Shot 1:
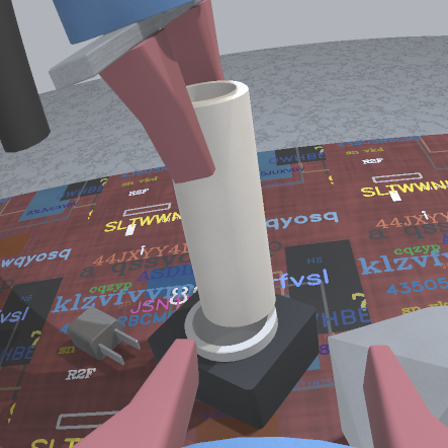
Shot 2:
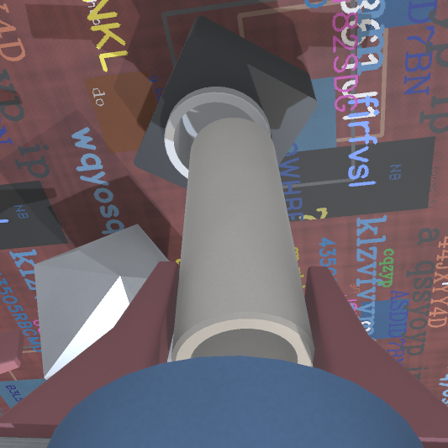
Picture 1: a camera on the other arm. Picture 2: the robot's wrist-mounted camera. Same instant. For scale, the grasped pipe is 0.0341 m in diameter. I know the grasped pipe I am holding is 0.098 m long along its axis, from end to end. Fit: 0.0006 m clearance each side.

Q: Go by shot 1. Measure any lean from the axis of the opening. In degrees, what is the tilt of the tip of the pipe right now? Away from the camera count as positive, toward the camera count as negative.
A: -3°

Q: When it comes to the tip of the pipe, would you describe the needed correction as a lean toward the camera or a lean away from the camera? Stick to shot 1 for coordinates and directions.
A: Away

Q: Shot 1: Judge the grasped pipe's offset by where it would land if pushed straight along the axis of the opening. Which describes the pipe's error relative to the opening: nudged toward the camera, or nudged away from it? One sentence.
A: It's nudged away from the camera.

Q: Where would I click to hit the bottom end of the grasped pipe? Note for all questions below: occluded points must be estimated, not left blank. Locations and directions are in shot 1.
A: (238, 302)

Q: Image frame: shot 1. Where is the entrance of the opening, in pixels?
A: (229, 317)

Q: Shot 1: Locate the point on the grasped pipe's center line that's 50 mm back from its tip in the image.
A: (221, 206)

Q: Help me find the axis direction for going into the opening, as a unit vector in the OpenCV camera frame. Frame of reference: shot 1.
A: [0.11, 0.75, 0.65]

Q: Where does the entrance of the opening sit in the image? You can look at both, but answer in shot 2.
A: (217, 143)

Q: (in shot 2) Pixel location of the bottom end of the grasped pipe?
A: (232, 156)

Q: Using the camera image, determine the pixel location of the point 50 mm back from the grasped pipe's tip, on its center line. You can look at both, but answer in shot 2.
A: (237, 235)

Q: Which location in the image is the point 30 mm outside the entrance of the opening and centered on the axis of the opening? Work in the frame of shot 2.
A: (211, 183)

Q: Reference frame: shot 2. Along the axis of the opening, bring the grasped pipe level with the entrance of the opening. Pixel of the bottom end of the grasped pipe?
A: (233, 152)

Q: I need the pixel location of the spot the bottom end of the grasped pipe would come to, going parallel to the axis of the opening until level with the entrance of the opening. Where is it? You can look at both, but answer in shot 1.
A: (240, 307)
